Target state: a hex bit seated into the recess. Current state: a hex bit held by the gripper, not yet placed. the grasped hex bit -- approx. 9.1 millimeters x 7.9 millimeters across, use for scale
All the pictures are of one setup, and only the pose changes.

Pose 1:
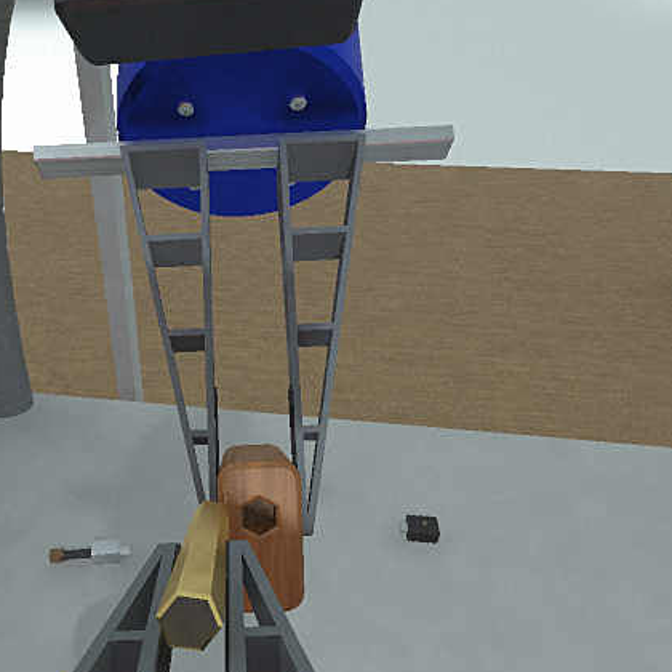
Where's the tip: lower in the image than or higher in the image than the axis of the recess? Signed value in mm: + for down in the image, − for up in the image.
-0.5
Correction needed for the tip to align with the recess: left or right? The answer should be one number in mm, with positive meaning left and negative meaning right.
-12.2
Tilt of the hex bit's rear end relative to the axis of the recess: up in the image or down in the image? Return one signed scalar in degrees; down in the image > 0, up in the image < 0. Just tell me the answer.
0
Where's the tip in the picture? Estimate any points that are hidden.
[211, 516]
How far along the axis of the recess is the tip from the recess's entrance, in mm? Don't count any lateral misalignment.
Can't tell exactly when looking along the axis: about 0 to 9 mm. A side view would settle it.

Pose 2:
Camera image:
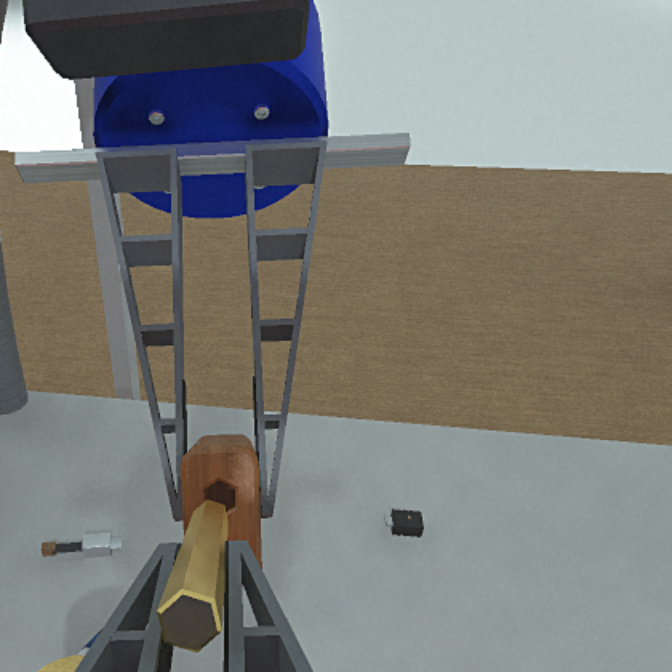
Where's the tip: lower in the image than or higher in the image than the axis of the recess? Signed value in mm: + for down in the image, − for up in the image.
2.4
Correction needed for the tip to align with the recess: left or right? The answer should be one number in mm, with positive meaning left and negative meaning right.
-1.8
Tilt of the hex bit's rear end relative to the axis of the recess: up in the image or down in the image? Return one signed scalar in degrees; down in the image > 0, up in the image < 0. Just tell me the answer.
0
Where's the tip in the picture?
[211, 516]
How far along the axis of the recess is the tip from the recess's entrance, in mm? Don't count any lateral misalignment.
Can't tell exactly when looking along the axis: about 4 to 22 mm. A side view would settle it.

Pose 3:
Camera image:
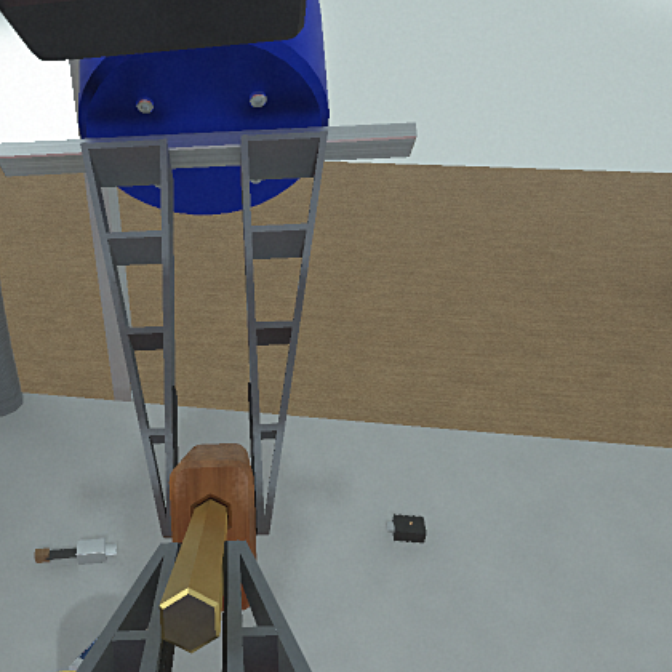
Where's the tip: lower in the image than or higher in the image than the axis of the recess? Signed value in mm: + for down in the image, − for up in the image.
0.0
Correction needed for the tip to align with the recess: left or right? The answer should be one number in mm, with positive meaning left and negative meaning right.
0.0
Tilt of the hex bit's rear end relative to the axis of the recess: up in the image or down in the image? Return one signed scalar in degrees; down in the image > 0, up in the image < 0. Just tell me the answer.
0
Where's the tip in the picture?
[211, 516]
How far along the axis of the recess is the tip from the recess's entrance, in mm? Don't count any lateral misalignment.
Can't tell exactly when looking along the axis: about 0 to 8 mm. A side view would settle it.

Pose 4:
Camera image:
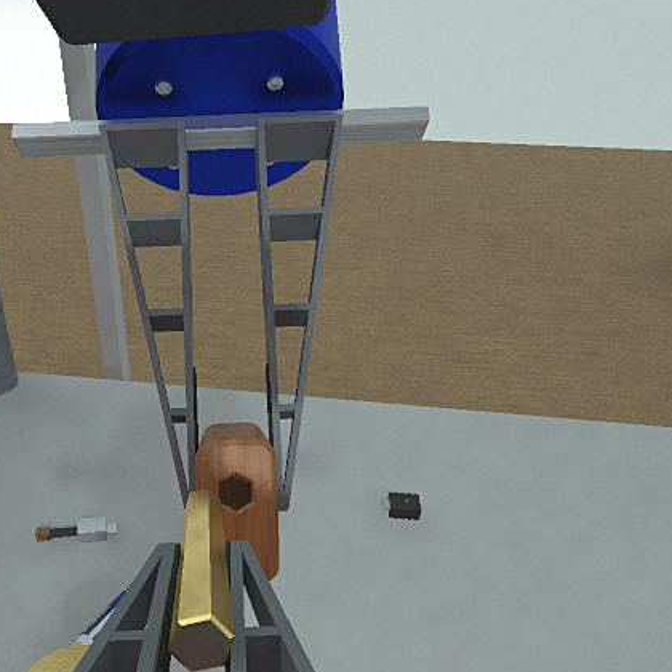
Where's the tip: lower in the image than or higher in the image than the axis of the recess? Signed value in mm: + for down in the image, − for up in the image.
1.4
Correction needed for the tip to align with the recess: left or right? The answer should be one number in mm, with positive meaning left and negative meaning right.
-8.4
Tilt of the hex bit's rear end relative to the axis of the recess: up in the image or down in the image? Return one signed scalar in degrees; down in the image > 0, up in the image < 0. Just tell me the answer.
3
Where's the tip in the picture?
[202, 504]
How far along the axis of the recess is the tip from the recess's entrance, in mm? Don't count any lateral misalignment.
Can't tell exactly when looking along the axis: about 0 to 15 mm. A side view would settle it.
